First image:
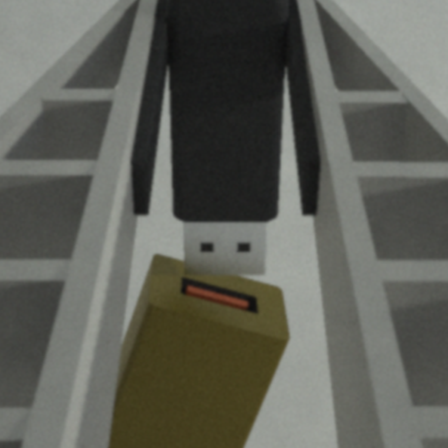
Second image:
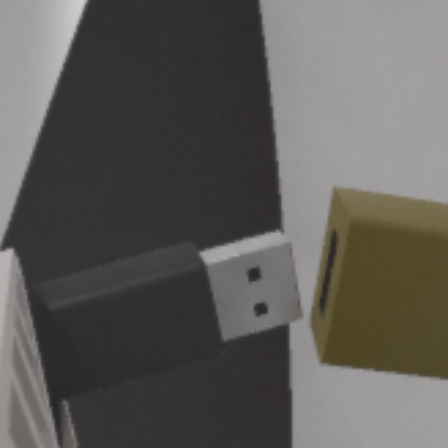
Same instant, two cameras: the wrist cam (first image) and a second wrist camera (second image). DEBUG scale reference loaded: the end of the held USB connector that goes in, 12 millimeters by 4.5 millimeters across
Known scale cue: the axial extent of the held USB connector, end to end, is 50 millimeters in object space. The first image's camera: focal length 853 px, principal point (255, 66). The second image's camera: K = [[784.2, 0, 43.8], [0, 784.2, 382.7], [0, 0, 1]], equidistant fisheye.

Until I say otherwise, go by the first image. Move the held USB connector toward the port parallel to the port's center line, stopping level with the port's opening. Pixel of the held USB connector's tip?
(214, 293)

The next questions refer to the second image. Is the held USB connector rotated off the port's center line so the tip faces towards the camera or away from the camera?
Away

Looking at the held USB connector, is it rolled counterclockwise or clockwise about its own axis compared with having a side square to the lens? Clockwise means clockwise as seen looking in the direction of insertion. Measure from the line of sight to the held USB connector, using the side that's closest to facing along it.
Clockwise

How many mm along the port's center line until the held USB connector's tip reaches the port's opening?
5 mm

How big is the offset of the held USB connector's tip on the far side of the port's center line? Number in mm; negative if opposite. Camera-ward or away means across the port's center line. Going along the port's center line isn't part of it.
0

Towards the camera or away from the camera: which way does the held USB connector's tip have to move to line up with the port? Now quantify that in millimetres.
0 mm

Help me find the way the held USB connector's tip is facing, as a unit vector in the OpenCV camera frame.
[0.96, -0.27, -0.13]

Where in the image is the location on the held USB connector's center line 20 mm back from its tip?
(153, 313)

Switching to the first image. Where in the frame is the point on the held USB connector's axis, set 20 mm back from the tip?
(226, 156)

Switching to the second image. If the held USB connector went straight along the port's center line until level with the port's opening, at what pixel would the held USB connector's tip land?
(327, 279)

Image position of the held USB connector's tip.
(292, 274)

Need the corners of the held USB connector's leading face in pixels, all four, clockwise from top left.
(280, 229), (290, 240), (303, 319), (293, 306)

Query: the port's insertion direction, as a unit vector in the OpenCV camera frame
[0.98, 0.11, -0.14]

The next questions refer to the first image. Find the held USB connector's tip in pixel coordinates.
(225, 265)

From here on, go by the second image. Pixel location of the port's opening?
(328, 273)

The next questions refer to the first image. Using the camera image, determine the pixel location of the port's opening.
(219, 295)

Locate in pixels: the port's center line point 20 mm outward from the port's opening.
(263, 180)

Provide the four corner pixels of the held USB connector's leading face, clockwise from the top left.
(185, 255), (264, 255), (265, 276), (184, 276)

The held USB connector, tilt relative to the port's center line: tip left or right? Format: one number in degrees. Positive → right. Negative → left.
15

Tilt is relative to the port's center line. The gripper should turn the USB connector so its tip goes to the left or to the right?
So the tip goes to the left.
